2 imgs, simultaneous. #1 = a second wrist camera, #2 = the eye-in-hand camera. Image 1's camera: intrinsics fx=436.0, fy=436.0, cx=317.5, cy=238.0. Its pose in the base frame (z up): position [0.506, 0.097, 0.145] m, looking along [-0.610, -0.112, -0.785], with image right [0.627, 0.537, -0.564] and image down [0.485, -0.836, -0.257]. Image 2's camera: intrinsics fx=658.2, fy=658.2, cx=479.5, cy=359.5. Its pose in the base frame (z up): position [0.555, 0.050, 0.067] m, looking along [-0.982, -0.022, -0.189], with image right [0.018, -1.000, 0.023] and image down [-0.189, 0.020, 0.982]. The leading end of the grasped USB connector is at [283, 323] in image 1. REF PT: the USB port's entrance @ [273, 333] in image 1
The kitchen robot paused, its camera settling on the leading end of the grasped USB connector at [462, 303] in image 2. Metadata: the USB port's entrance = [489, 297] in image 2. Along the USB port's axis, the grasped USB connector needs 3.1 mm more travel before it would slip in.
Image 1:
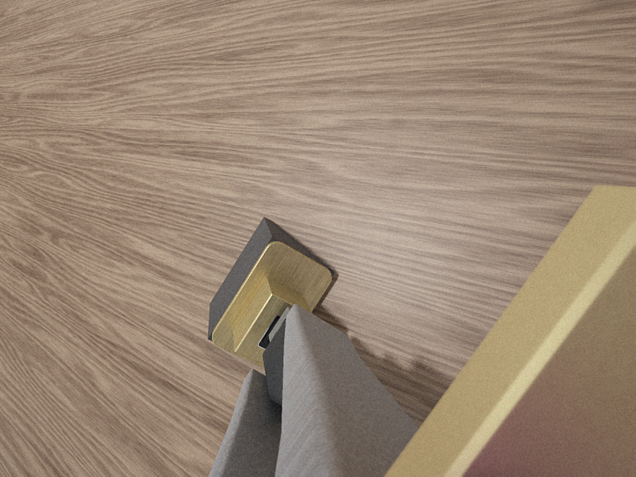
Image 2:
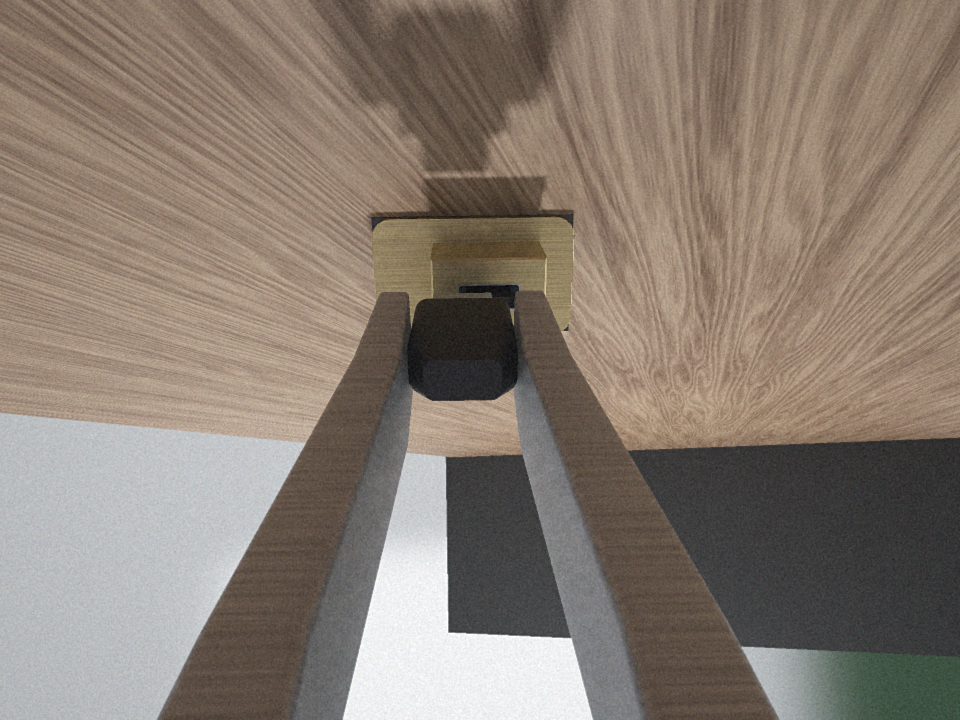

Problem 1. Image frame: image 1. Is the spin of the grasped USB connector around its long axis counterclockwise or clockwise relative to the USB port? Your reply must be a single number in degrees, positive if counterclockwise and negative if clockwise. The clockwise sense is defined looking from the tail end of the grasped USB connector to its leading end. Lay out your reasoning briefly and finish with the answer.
Across its leading end, its midline runs from [273, 338] to [292, 309]
Matched to the USB port, that would run from [273, 338] to [292, 309]
So it's rolled about 0°
Answer: 0
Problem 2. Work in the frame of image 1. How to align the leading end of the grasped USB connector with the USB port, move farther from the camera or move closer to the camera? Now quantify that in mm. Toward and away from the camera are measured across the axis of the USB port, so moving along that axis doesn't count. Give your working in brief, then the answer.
Image 1: leading end at [283, 323], USB port at [273, 333]
Image 2: leading end at [462, 303], USB port at [489, 297]
Let g be the gap along the axis, d the offset away from image 1's camera, and s the offset to the right in image 1
s ≈ 3.9 mm
In image 1 it looks -2.2 mm out along the axis: 0.47 g + 0.88 d - 0.02 s = -2.2
In image 2 it looks 0.4 mm out along the axis: 0.3 g - 0.59 d - 0.75 s = 0.4
Solving: g = 3.1 mm, d = -4.1 mm
Answer: farther, 4.1 mm
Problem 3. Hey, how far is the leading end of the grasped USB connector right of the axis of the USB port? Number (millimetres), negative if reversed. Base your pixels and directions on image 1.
3.9
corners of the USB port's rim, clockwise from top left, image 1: [277, 315], [290, 321], [270, 351], [257, 345]
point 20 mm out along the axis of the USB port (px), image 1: [281, 364]
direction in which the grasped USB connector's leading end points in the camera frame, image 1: [-0.21, -0.26, 0.94]
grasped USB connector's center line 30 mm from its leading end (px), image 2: [462, 359]
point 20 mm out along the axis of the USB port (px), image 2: [493, 329]
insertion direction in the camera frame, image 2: [-0.03, -0.39, 0.92]
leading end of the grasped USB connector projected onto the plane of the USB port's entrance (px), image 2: [462, 298]
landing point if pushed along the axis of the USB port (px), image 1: [282, 319]
